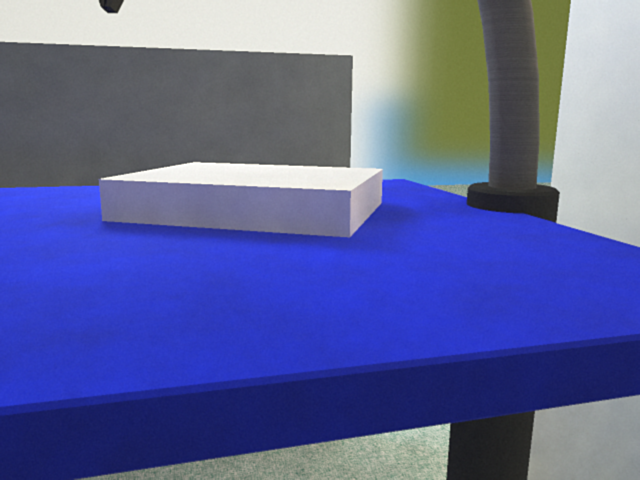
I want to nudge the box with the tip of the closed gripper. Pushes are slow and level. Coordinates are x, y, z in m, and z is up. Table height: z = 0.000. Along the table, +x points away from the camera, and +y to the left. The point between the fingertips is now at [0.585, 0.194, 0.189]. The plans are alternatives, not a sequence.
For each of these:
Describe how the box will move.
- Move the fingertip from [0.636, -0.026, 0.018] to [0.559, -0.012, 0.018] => It slides, and turns clockwise by about 10° (seen from above).
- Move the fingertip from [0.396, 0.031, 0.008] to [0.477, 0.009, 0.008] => It slides, and turns counterclockwise by about 15° (seen from above).
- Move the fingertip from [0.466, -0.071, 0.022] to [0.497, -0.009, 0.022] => It slides along with almost no turn.
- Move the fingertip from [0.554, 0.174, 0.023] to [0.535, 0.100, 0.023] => It slides along with almost no turn.
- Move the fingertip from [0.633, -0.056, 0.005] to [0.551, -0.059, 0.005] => It slides, and turns clockwise by about 15° (seen from above).
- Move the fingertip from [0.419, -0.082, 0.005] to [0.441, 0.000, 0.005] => It slides, and turns clockwise by about 15° (seen from above).
